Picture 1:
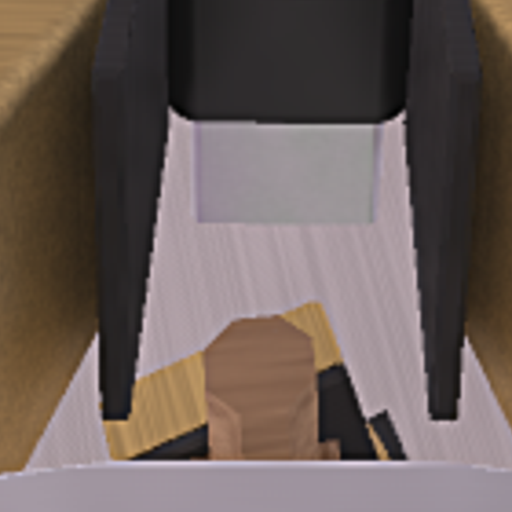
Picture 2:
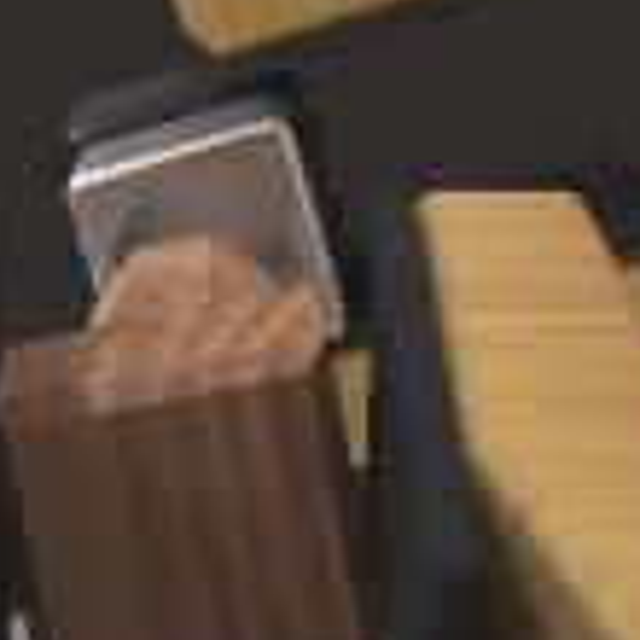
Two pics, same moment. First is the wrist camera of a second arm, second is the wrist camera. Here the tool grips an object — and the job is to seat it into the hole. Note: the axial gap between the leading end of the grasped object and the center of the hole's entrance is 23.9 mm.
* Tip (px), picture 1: (259, 363)
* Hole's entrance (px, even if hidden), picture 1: (286, 157)
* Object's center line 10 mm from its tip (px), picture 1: (263, 440)
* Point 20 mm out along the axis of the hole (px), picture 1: (282, 332)
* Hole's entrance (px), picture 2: (206, 258)
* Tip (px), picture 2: (189, 328)
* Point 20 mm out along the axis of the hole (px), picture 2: (201, 342)
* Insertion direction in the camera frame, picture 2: [-0.04, -0.08, 1.00]
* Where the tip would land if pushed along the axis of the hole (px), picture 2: (197, 230)
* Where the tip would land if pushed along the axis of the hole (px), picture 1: (262, 156)
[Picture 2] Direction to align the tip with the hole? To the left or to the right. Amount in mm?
Right, 1 mm
